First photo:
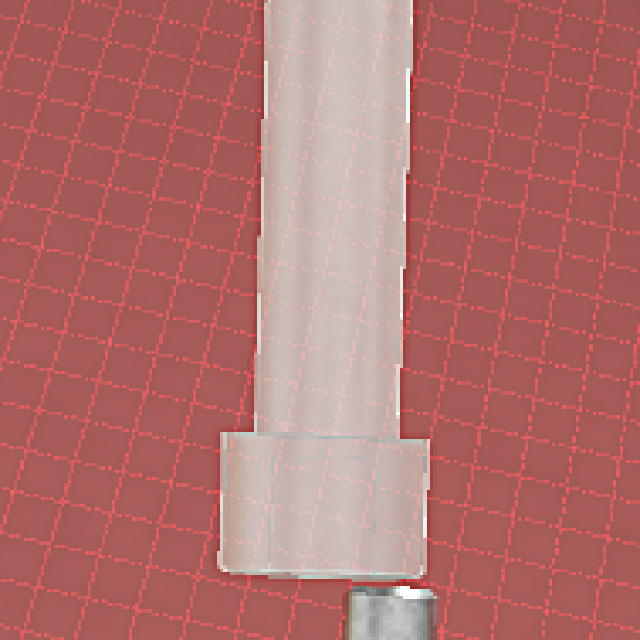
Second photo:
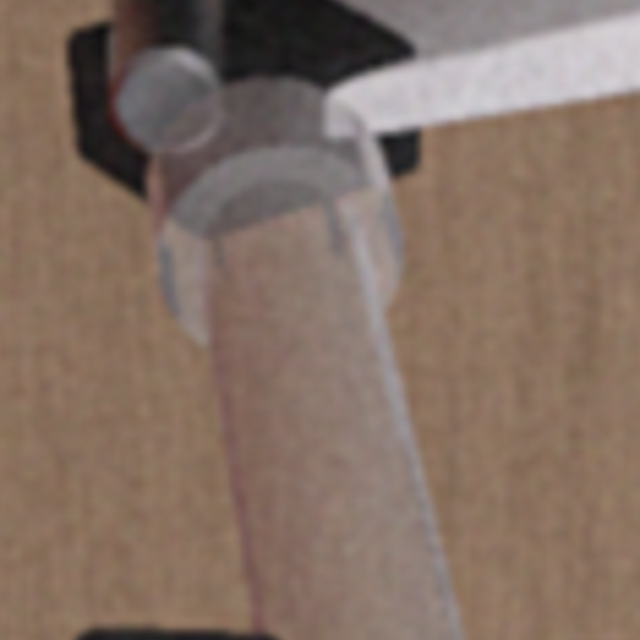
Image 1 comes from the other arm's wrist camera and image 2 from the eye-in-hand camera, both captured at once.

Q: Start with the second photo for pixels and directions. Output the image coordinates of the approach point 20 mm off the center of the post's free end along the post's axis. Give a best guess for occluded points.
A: (164, 277)
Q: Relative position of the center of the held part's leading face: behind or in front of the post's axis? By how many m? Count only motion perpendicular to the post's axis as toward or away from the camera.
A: Behind, 0.0045 m
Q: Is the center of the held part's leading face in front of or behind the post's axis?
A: Behind
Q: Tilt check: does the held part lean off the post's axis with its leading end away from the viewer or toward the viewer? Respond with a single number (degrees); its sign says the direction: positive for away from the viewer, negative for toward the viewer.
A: -1
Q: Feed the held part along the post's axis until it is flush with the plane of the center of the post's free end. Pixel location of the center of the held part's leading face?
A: (266, 180)
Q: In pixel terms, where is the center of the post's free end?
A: (165, 106)
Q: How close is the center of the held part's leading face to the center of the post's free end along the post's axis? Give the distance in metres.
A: 0.0006 m
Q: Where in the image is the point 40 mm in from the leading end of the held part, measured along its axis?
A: (346, 585)
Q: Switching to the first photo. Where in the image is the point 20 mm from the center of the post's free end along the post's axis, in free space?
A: (406, 279)
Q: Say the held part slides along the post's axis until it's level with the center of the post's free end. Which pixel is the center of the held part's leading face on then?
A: (321, 583)
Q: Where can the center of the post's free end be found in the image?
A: (391, 587)
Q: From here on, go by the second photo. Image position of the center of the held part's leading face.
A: (266, 185)
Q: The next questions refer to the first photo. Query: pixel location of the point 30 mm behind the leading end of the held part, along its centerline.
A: (337, 84)
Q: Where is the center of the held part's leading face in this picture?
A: (321, 573)
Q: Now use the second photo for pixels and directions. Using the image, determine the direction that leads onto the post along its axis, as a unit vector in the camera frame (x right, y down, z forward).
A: [-0.06, -0.53, 0.84]
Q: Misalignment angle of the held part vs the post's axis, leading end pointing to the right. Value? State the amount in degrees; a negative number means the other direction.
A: -4
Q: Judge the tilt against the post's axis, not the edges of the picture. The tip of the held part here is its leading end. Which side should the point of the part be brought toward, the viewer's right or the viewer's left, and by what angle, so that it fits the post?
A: The viewer's right, 4°
